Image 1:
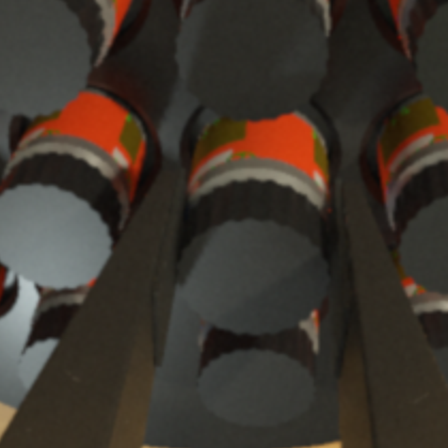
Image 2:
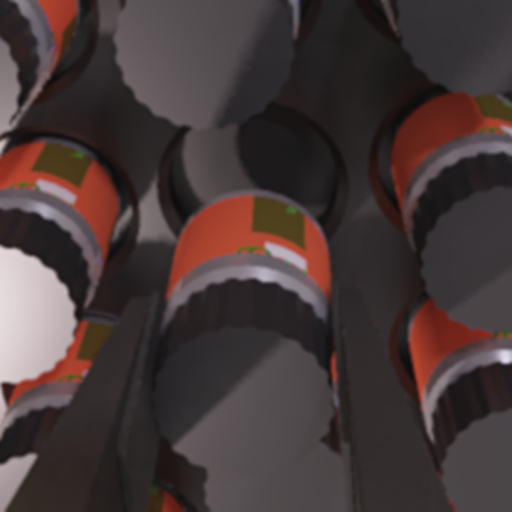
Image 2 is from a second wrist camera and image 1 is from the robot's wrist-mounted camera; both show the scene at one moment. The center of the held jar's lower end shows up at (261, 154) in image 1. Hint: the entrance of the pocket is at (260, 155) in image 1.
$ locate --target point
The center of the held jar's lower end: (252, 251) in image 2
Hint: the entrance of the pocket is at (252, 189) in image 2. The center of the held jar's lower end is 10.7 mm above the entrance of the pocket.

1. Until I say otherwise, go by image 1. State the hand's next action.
Move the held jar 6.9 mm to the far side. Then guide it straight in.
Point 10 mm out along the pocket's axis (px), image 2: (250, 215)
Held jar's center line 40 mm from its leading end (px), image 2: (243, 402)
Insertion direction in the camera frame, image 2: [0.03, -0.33, 0.94]
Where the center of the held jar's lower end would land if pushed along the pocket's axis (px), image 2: (254, 222)
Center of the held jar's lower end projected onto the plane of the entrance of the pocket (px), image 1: (262, 128)
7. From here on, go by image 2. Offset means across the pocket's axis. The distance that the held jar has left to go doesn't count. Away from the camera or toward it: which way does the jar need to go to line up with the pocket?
toward
